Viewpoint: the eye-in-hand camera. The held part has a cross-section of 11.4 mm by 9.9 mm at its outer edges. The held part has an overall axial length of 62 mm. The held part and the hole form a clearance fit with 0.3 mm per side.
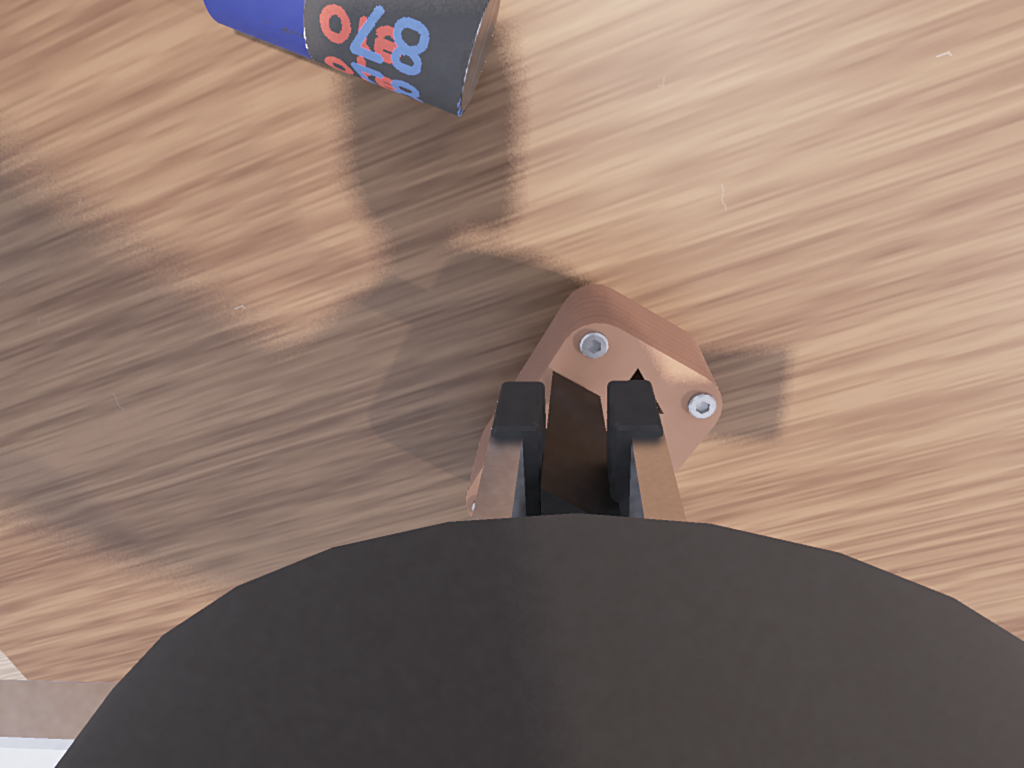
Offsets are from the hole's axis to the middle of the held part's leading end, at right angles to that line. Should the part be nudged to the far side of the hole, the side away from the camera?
Yes
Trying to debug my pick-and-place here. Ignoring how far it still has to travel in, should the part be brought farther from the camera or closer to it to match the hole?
Farther
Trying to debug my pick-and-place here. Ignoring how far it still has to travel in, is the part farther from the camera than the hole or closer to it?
Closer
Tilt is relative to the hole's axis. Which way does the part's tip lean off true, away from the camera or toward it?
Away
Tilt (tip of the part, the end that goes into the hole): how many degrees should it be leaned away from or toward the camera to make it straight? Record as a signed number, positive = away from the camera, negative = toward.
-11°
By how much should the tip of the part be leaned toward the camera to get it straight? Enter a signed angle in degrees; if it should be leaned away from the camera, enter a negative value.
11°
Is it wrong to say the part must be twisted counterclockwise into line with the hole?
Yes
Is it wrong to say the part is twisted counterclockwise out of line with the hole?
No
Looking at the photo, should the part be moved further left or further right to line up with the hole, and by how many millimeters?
Further right, 14.1 mm
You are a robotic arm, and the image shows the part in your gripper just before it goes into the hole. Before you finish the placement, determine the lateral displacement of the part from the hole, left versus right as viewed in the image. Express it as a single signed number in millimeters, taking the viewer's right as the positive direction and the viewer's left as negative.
-14.1 mm
